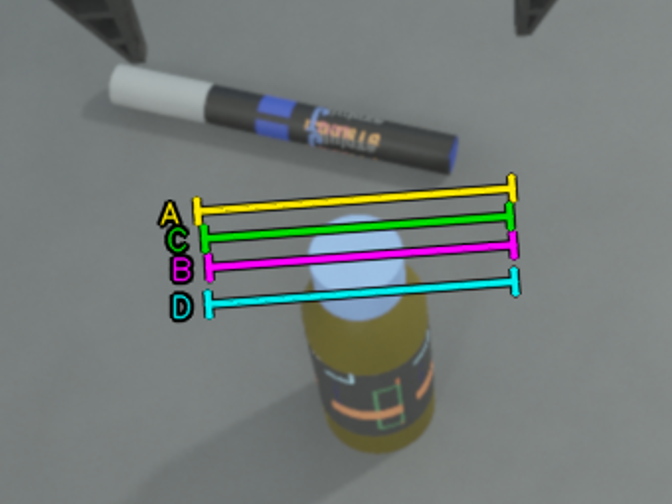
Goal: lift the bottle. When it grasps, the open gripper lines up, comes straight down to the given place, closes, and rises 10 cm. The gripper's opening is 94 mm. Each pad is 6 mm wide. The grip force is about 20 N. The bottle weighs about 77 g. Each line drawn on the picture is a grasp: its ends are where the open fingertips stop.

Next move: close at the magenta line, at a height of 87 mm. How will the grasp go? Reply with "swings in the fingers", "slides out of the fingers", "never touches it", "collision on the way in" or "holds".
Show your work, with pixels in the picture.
Open fingertips: [208, 267] and [513, 244]
Way in: clear.
The fingers overlap it by 13 mm from their tips.
Width at the pads: 26 mm
Once gripped, the pads press on it about 10° from head-on.
Weight: about 77 g
Center of mass: [370, 343], 8 mm horizontally from the middle of where it's gripped
The pads can hold that.
Answer: holds
